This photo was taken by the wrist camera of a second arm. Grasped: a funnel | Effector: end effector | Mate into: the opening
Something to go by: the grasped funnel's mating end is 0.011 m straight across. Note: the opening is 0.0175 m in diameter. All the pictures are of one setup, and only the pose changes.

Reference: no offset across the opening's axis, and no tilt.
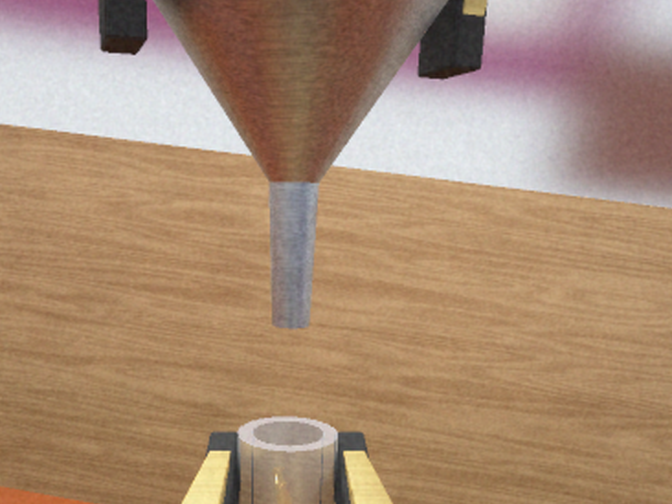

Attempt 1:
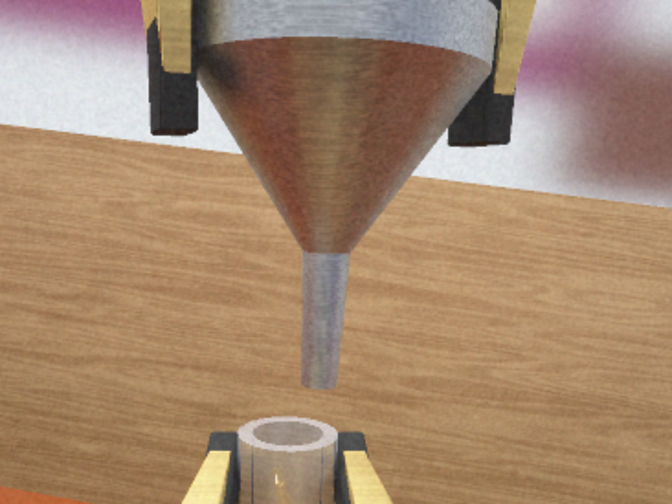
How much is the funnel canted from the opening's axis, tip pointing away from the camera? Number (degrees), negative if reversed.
0
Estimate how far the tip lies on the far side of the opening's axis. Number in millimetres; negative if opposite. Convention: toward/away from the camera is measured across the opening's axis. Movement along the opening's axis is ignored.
2.8
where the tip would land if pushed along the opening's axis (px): [317, 429]
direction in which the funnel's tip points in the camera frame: [-0.04, 0.96, 0.28]

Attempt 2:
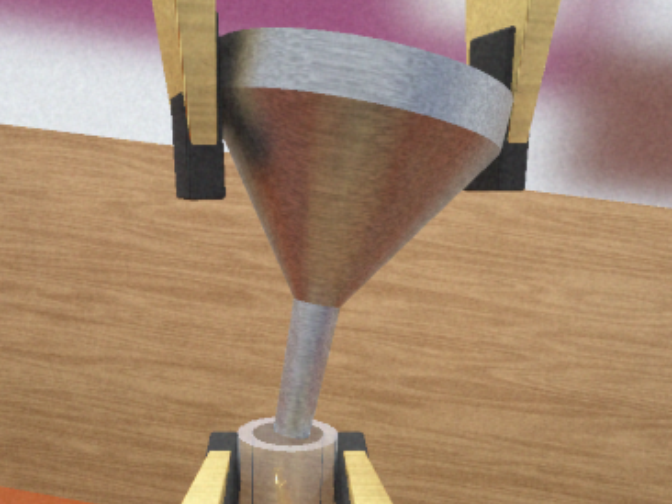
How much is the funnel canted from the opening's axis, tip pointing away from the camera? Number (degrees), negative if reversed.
-4
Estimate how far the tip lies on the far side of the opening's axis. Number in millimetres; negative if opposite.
-2.1
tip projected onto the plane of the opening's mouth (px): [291, 435]
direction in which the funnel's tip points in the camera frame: [-0.19, 0.96, 0.22]

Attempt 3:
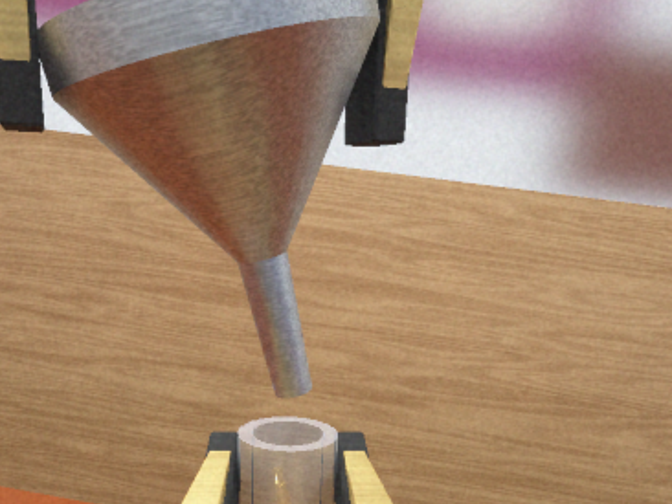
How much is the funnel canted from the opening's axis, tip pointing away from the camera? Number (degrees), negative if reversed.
5
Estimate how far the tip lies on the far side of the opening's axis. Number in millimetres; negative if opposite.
-5.5
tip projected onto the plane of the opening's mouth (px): [292, 441]
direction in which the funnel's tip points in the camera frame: [0.22, 0.91, 0.35]

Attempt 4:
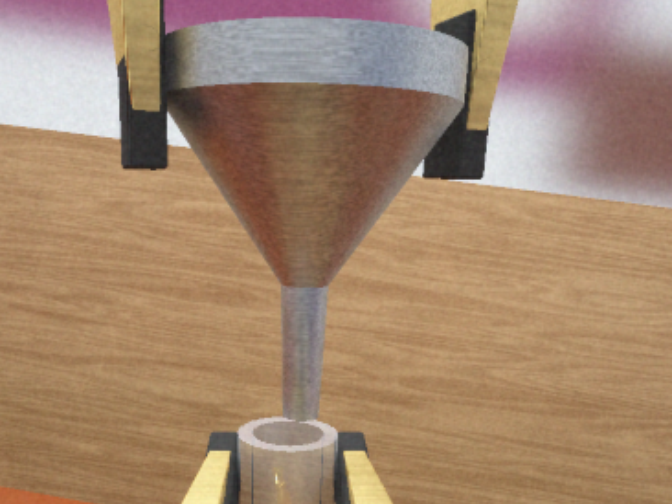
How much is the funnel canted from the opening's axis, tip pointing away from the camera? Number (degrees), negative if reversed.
0
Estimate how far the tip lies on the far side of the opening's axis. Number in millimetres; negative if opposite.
0.8
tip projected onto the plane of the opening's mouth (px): [300, 432]
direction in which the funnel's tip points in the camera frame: [-0.02, 0.96, 0.28]

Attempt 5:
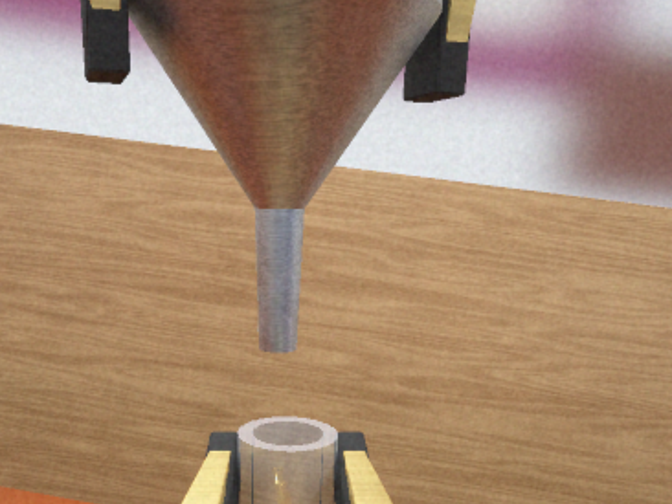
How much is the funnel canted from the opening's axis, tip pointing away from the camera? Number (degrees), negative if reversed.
0
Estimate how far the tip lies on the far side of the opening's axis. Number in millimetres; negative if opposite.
-0.7
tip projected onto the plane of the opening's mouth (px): [276, 433]
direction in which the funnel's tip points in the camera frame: [-0.02, 0.96, 0.28]

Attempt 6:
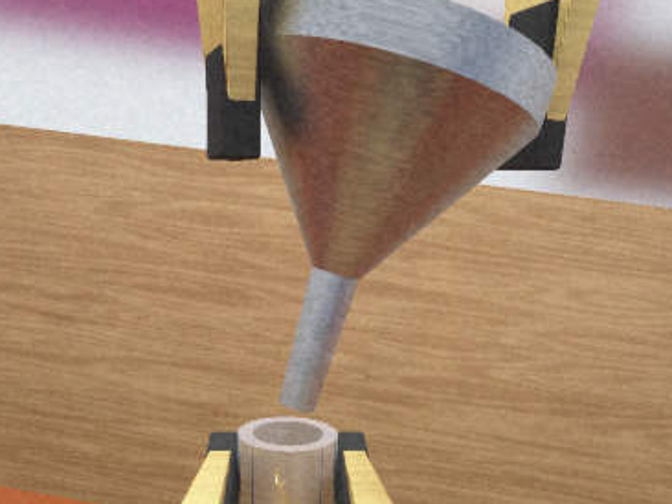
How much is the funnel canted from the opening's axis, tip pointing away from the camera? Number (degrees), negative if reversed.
-4
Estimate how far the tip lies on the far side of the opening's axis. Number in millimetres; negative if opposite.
-4.9
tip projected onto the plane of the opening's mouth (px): [295, 440]
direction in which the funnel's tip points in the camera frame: [-0.27, 0.94, 0.21]
